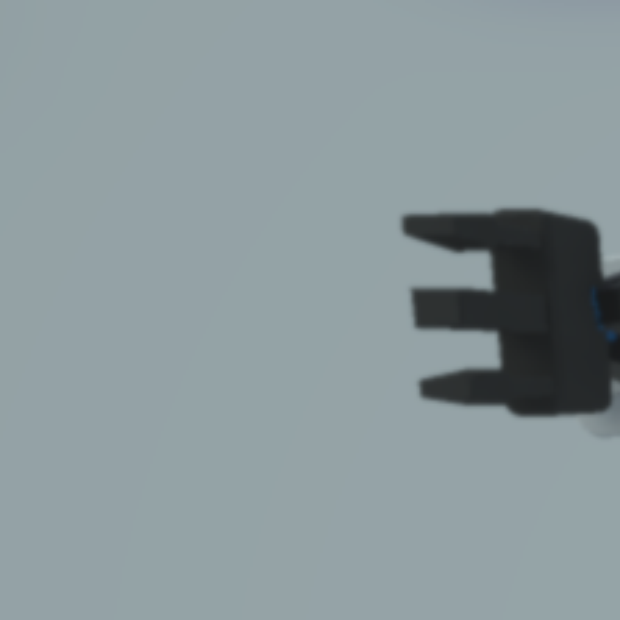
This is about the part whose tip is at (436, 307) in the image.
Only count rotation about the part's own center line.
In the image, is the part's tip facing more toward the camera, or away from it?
toward

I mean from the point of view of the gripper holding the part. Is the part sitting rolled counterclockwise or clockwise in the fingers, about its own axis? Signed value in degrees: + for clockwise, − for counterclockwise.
-6

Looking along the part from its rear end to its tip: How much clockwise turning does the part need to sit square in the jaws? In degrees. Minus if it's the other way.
+6
